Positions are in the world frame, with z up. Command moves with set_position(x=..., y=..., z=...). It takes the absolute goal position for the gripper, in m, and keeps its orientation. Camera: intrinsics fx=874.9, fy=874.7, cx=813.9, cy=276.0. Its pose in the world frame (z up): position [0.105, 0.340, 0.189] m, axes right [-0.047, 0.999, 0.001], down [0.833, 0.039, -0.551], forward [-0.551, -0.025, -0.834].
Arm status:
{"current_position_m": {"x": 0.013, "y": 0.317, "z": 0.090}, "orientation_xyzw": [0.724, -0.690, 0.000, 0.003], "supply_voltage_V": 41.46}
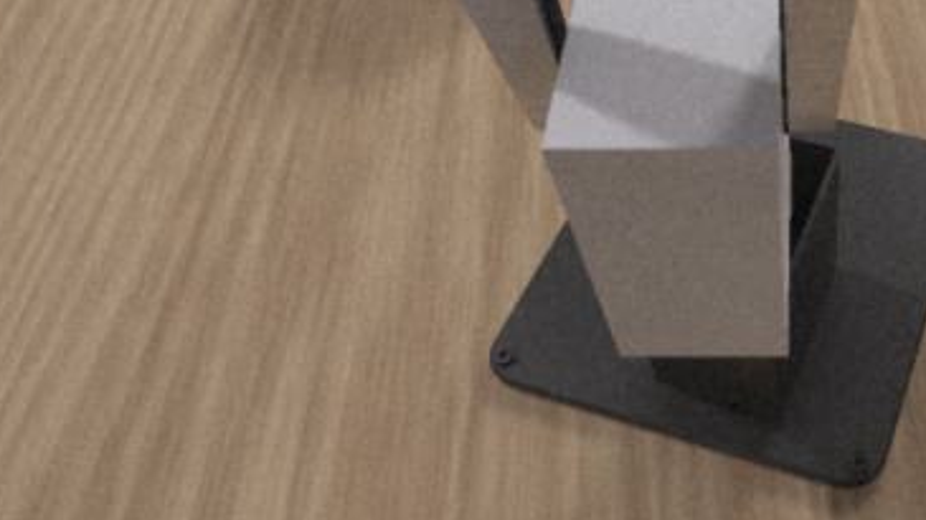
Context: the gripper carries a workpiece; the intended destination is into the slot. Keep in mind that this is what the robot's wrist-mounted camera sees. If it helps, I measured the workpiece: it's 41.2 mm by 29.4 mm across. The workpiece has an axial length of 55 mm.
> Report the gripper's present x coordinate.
0.013 m
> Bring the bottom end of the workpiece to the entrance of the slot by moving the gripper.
set_position(x=-0.002, y=0.320, z=0.087)
